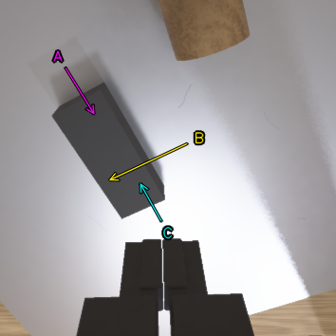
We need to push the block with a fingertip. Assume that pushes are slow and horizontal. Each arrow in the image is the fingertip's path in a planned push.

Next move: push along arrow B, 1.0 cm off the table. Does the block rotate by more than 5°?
Yes
